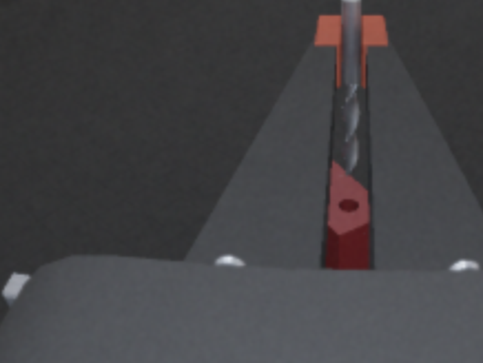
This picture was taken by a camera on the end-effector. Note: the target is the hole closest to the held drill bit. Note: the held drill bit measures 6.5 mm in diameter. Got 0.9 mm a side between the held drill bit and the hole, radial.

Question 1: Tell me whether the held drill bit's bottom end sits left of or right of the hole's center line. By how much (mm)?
0.0 mm
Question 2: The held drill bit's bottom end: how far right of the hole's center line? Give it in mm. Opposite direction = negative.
0.0
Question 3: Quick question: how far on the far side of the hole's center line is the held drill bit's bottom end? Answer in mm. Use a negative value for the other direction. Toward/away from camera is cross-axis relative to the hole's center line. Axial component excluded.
-0.7
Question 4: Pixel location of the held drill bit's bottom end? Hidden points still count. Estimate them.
(349, 171)
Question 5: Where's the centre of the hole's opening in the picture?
(348, 205)
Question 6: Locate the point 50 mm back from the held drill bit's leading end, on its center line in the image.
(351, 51)
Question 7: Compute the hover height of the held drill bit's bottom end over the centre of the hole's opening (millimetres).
17.2 mm
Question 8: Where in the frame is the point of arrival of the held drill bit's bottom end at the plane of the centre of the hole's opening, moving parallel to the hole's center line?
(348, 206)
